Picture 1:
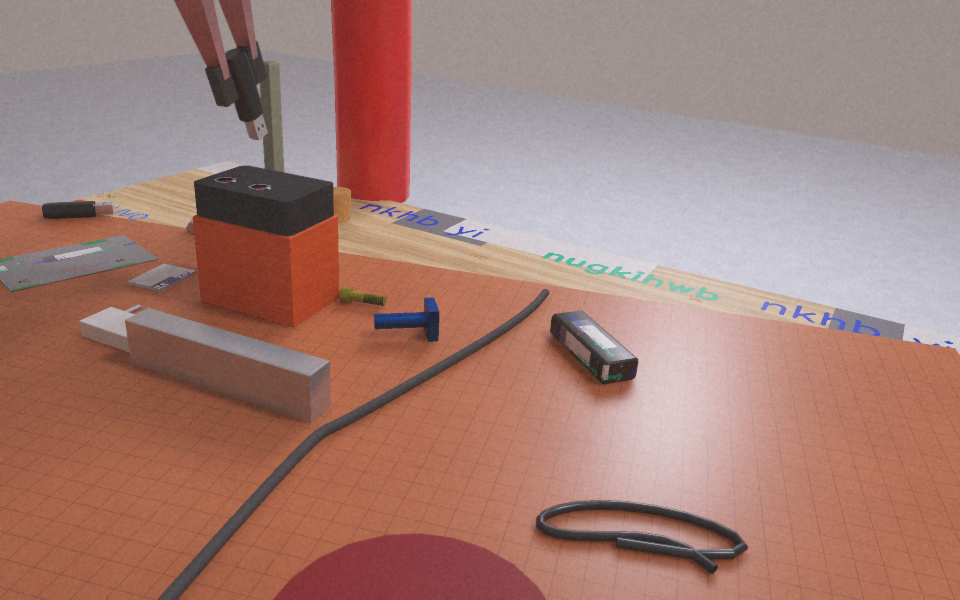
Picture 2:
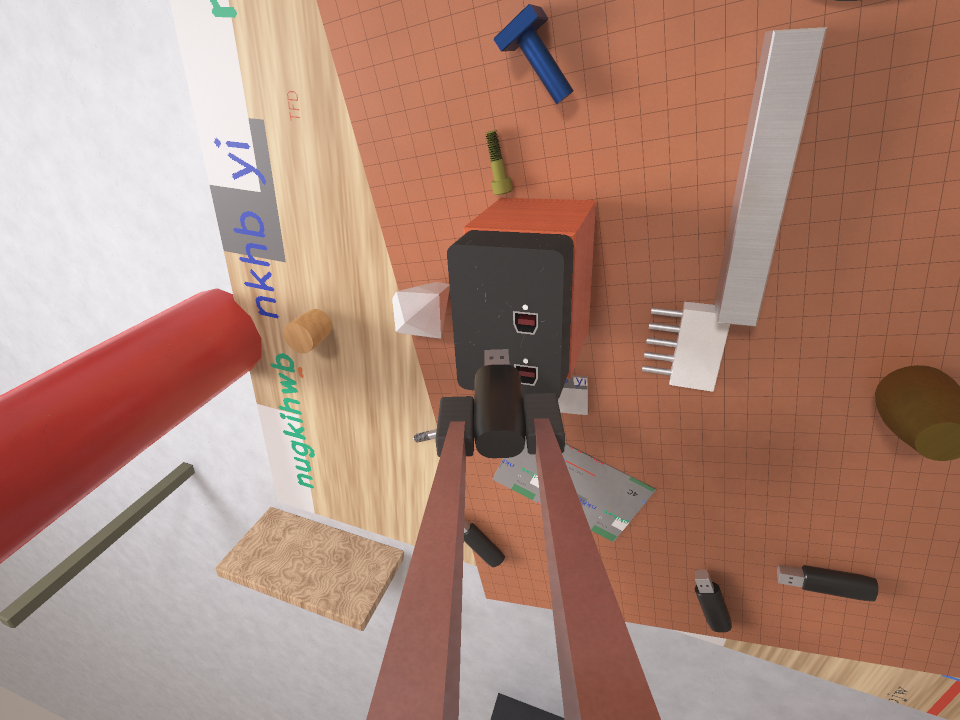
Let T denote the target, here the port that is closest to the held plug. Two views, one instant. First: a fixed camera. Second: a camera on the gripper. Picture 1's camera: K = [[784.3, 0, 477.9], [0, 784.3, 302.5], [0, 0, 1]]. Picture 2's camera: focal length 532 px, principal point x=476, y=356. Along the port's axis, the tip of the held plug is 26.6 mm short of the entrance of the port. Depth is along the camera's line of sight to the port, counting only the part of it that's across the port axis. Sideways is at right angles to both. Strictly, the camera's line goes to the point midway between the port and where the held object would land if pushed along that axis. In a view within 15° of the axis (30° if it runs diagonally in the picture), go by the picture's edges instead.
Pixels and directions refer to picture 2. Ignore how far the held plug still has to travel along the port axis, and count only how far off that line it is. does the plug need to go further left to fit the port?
no

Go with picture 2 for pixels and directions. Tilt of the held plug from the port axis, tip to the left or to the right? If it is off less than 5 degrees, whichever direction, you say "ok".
Left

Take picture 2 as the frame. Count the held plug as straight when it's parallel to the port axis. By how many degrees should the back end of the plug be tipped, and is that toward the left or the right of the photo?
17°, toward the left.

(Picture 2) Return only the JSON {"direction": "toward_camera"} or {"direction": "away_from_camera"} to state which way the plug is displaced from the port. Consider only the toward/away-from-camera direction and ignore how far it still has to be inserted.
{"direction": "away_from_camera"}

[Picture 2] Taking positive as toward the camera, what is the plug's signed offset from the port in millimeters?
-2.5 mm

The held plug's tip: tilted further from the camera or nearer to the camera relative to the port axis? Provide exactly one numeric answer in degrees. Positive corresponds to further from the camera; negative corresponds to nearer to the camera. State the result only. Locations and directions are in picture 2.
8

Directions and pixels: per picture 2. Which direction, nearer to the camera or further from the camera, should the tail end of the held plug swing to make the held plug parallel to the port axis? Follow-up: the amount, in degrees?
8 degrees further
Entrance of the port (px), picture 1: x=258, y=186
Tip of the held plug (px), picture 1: x=258, y=136
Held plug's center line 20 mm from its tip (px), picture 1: x=247, y=101
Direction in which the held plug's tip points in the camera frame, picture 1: [0.08, 0.75, 0.66]
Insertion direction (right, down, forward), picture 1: [-0.06, 0.91, 0.42]
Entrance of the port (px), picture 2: x=525, y=323
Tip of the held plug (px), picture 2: x=496, y=358
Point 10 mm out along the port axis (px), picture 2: x=518, y=334
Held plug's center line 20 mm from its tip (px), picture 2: x=498, y=391
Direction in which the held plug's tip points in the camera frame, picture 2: [0.01, -0.50, 0.86]
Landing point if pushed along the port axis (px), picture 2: x=517, y=324
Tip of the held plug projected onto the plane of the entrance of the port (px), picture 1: x=260, y=184

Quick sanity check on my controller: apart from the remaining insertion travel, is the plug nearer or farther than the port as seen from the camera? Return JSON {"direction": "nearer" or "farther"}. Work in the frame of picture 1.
{"direction": "farther"}

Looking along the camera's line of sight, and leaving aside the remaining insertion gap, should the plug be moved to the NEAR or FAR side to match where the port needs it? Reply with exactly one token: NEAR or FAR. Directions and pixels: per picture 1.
NEAR
